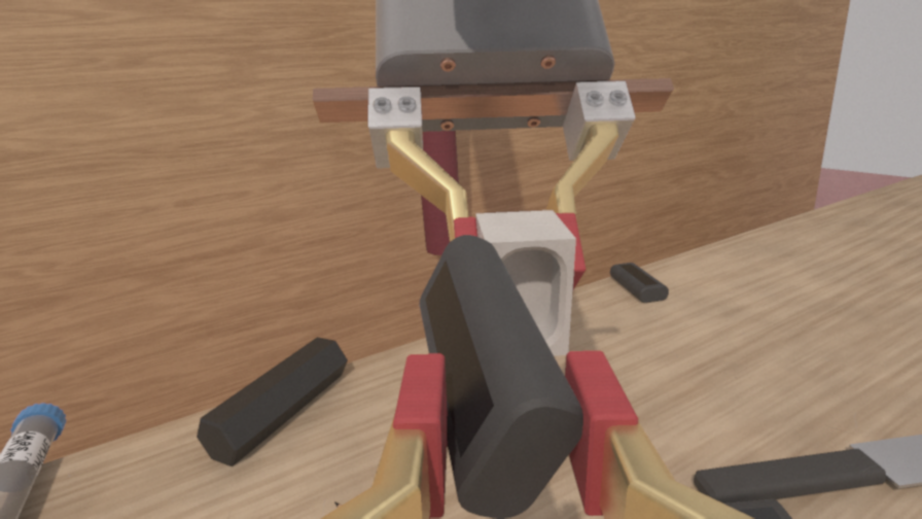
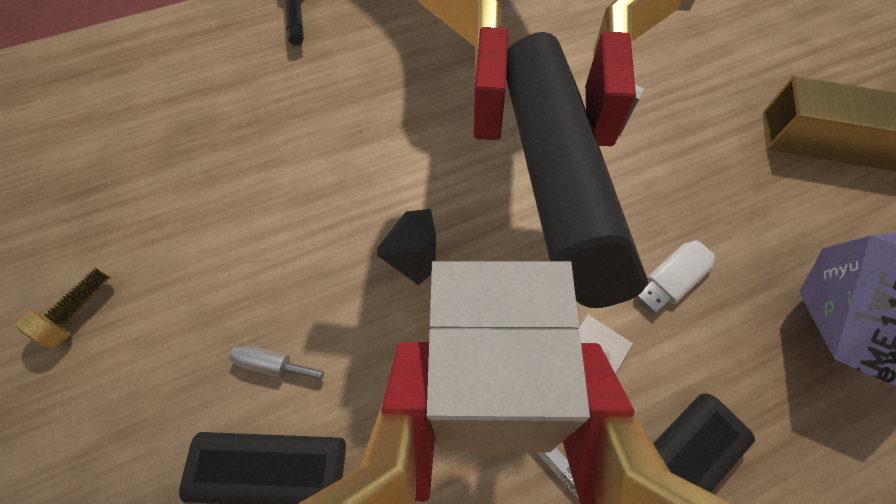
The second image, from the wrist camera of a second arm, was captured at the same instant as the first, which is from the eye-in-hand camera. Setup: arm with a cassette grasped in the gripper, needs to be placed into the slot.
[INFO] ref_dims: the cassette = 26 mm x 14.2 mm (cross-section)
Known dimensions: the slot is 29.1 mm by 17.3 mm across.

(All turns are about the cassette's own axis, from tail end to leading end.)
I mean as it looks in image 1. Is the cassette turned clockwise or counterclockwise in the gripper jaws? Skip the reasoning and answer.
Clockwise
